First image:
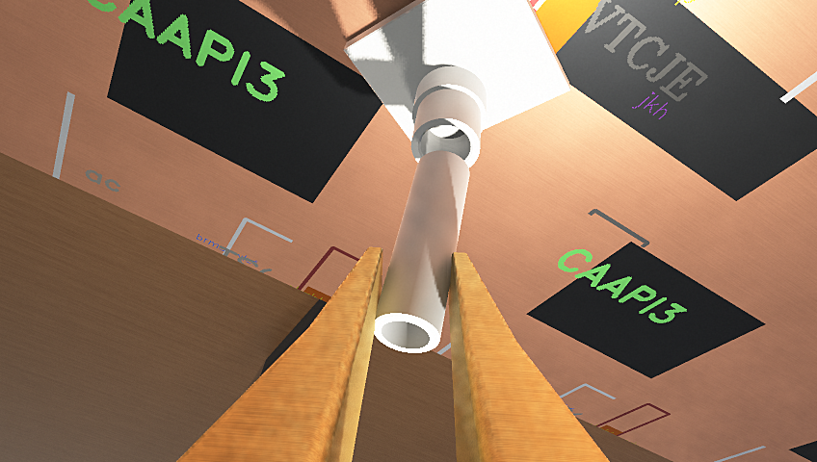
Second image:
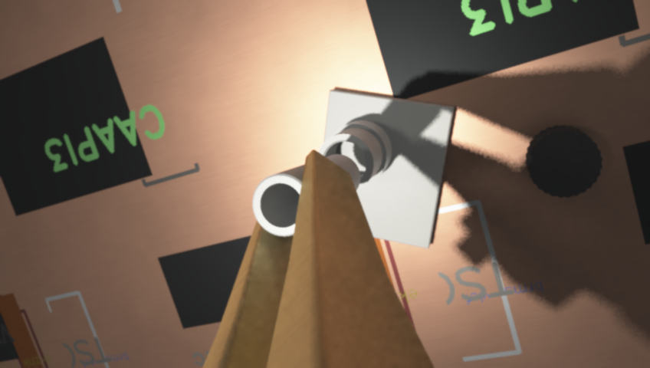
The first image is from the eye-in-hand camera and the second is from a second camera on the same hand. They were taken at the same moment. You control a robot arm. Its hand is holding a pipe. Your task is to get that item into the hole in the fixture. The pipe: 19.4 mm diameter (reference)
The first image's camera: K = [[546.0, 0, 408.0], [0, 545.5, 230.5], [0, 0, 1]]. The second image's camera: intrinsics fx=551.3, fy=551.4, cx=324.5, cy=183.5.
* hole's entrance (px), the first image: (445, 147)
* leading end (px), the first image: (443, 171)
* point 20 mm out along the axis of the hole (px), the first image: (441, 179)
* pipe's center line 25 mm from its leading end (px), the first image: (431, 220)
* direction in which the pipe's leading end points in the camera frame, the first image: [0.19, -0.72, 0.66]
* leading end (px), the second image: (338, 177)
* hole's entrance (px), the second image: (344, 163)
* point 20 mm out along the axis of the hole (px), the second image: (332, 172)
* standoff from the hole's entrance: 19.0 mm
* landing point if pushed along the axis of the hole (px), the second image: (348, 168)
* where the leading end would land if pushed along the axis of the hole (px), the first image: (446, 141)

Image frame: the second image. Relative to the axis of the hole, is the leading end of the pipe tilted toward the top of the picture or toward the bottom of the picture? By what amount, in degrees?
down, 5°

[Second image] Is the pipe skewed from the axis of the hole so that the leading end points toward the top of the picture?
no

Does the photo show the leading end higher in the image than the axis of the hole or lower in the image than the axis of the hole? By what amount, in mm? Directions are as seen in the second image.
lower, 2.2 mm

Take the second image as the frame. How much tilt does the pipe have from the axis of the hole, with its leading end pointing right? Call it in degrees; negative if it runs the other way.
-1

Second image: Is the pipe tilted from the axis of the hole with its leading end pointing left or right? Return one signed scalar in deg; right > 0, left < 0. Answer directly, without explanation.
-1
